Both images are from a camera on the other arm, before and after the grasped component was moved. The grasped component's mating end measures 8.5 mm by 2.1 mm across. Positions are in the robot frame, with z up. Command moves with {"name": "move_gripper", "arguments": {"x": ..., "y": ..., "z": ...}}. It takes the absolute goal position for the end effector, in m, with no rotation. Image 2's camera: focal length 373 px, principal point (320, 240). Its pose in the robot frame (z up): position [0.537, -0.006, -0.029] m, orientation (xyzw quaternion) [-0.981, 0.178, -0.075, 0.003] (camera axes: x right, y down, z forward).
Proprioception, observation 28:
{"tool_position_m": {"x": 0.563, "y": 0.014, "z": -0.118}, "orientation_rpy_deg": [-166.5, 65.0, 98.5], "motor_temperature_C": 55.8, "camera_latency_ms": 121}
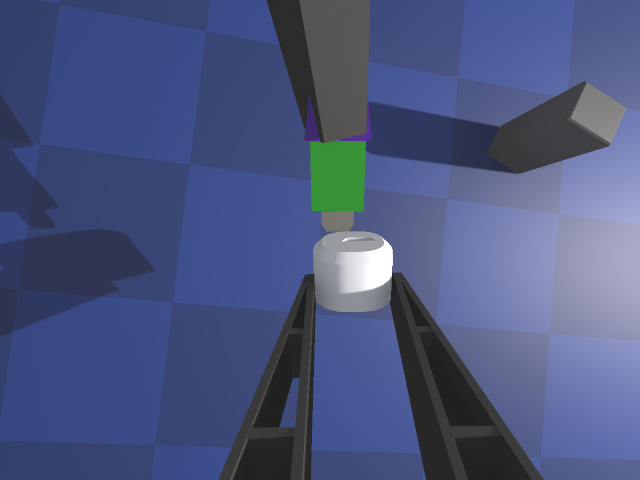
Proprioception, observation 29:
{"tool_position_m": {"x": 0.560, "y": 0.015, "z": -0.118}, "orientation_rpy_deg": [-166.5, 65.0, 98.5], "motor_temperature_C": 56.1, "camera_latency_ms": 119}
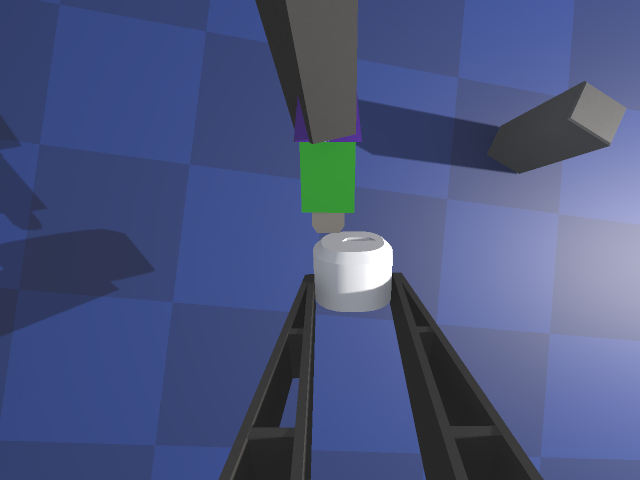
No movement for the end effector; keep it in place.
{"name": "move_gripper", "arguments": {"x": 0.560, "y": 0.015, "z": -0.118}}
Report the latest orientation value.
[-166.5, 65.0, 98.5]
